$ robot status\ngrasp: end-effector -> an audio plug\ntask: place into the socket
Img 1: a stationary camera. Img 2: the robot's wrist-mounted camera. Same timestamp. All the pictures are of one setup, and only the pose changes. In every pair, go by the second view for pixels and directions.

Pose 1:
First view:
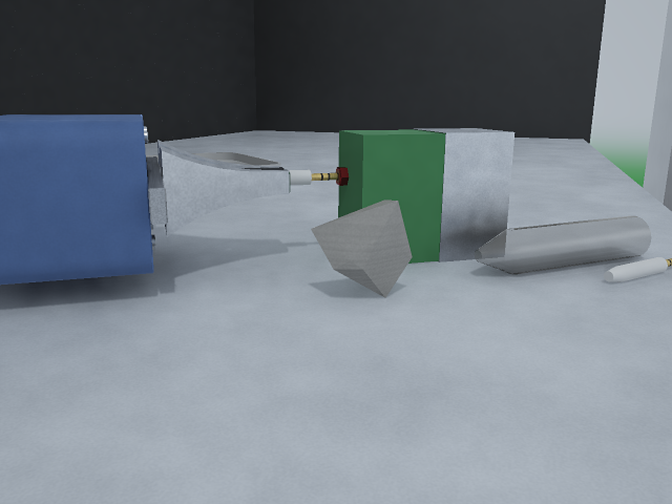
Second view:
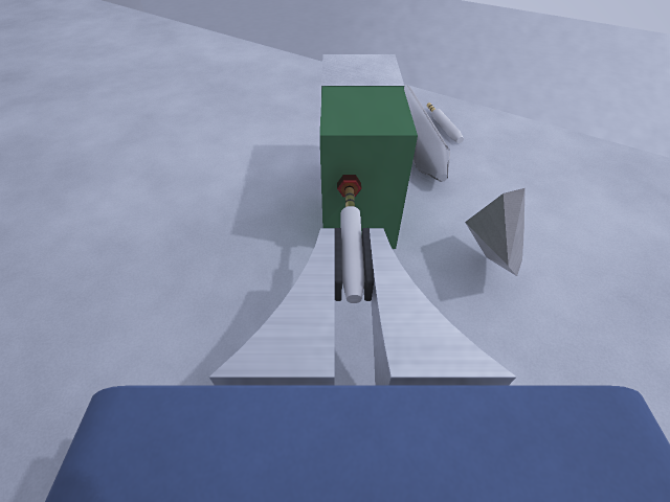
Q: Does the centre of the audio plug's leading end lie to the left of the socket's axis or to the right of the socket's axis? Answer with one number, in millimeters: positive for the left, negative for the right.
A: 0.0
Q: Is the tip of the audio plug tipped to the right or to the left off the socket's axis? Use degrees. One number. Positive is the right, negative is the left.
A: 0.0
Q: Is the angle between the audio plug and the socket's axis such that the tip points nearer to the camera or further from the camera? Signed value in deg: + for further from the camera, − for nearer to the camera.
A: 0.0
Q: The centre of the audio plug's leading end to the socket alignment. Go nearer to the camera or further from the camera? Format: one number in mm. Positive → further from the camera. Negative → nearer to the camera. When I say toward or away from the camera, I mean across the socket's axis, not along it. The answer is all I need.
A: 0.0
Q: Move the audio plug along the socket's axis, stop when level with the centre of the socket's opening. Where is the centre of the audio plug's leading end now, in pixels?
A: (349, 189)
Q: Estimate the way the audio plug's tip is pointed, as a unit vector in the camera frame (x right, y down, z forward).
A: [0.00, -0.74, 0.67]
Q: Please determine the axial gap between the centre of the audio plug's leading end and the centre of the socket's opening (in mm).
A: 0.2

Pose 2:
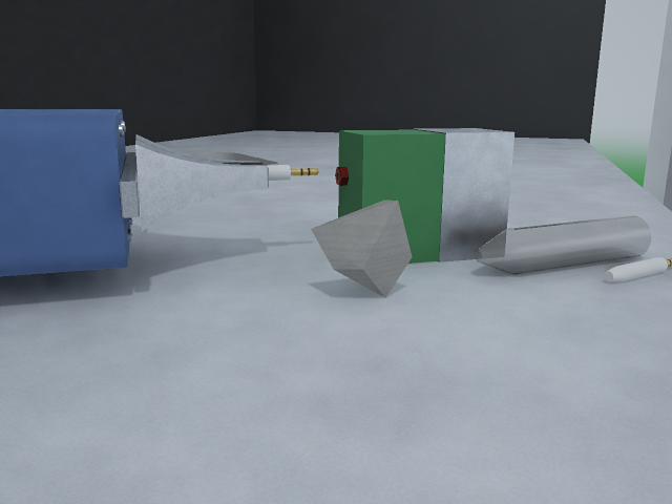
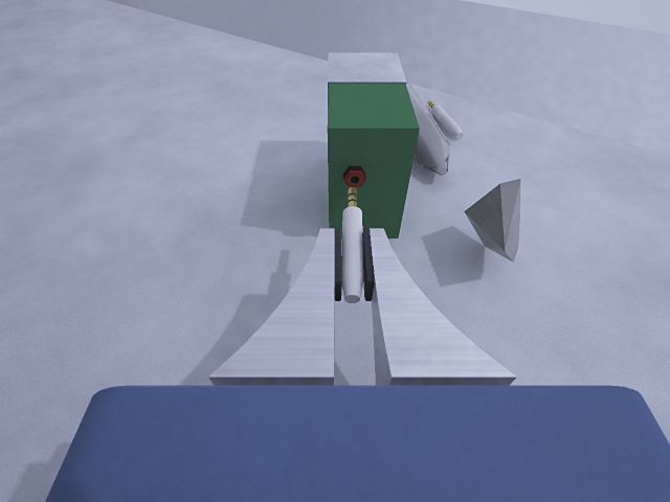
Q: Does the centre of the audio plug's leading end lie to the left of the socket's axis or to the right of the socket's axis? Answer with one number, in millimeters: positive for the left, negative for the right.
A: 1.2
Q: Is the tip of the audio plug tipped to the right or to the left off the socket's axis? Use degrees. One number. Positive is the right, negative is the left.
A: 2.0
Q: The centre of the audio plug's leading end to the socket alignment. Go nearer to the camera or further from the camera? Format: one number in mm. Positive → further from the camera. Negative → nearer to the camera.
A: 2.5
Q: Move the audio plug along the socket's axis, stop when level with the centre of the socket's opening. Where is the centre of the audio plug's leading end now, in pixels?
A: (351, 175)
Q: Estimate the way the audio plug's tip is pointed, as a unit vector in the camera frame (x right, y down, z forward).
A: [0.04, -0.74, 0.67]
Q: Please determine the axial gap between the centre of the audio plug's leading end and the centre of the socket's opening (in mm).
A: 9.7

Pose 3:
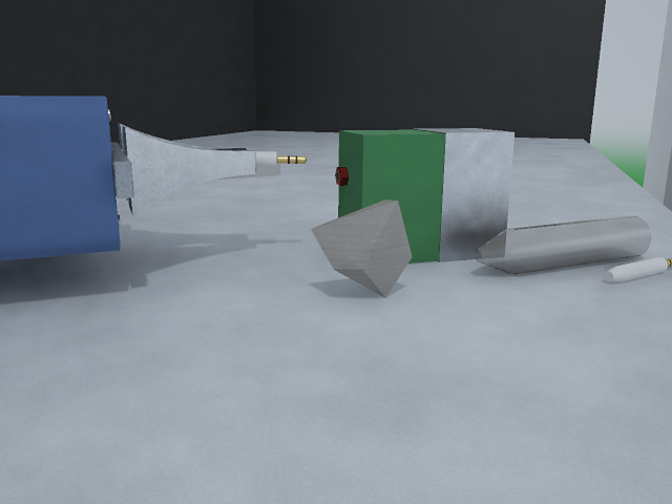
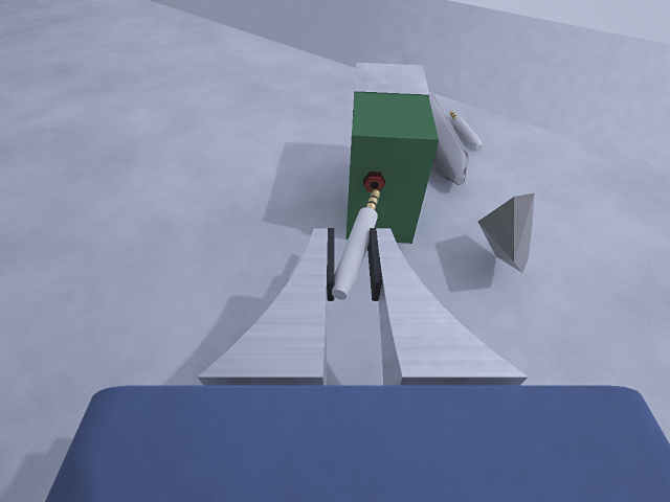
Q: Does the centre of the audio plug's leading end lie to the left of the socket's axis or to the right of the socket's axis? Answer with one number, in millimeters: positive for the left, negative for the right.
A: -0.8
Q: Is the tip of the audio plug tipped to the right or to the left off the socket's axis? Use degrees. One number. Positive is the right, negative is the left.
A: 12.4
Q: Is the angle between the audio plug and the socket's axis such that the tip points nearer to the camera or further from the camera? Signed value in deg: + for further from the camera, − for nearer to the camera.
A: 2.2
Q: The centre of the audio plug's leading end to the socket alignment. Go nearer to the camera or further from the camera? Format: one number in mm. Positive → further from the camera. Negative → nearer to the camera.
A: 8.2
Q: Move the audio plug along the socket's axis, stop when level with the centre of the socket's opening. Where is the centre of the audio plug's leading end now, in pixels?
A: (375, 169)
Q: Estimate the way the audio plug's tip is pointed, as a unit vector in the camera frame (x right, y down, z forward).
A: [0.29, -0.70, 0.66]
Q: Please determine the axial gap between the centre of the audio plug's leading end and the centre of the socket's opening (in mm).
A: 15.8

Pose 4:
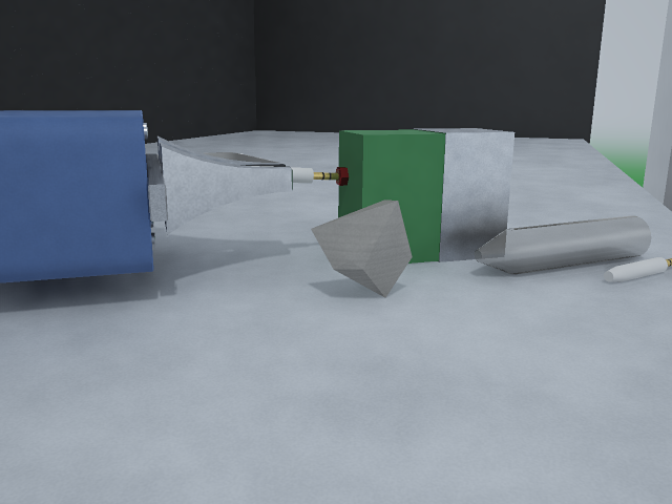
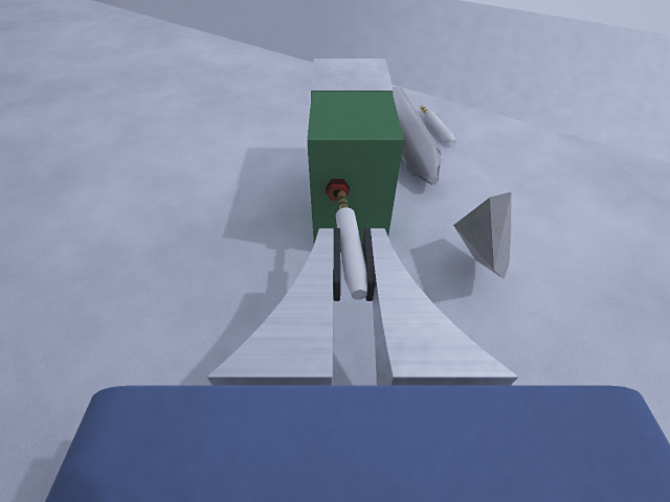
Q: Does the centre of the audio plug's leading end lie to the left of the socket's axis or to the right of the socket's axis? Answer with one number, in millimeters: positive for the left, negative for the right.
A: -1.5
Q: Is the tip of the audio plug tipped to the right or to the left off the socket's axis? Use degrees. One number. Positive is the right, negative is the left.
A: -5.1
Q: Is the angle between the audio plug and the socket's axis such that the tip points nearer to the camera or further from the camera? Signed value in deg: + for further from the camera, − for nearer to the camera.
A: 4.1
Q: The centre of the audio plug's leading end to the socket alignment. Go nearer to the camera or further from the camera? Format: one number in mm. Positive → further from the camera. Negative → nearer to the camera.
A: 0.0
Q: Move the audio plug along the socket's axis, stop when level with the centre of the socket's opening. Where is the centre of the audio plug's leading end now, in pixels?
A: (341, 193)
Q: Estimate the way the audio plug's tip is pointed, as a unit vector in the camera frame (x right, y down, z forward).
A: [-0.09, -0.69, 0.72]
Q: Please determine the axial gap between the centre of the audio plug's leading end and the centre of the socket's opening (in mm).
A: 0.3

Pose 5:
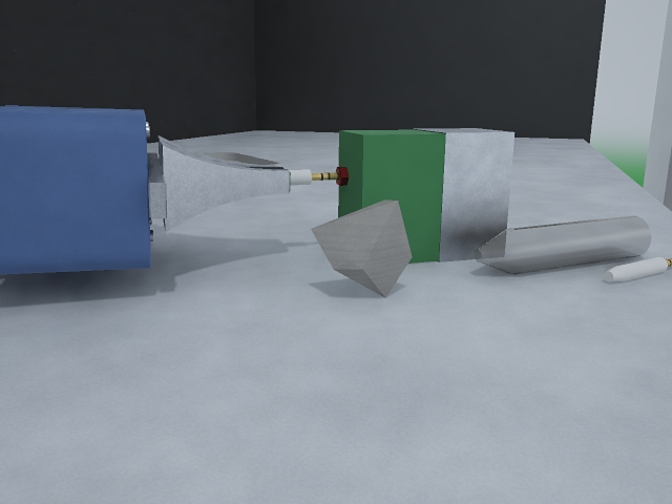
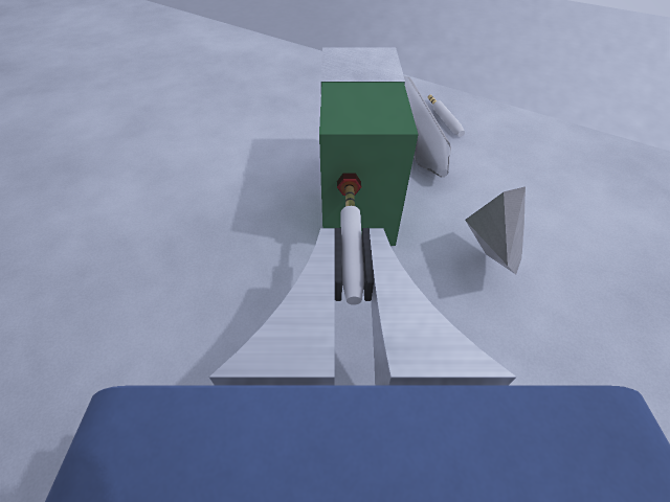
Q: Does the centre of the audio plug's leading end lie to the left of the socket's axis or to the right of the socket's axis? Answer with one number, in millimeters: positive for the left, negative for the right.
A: -0.1
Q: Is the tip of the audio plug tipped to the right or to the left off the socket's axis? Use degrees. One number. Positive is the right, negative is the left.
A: 0.0
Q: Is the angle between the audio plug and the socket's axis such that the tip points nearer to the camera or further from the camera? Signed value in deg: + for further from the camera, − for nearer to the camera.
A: 0.0
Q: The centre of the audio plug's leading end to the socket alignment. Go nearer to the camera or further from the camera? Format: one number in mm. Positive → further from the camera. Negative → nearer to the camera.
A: 0.1
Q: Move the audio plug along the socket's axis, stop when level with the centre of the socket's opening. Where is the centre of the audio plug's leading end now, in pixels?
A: (349, 187)
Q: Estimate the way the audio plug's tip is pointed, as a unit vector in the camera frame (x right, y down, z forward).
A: [0.00, -0.77, 0.64]
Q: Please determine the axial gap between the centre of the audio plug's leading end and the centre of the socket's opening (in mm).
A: 0.2
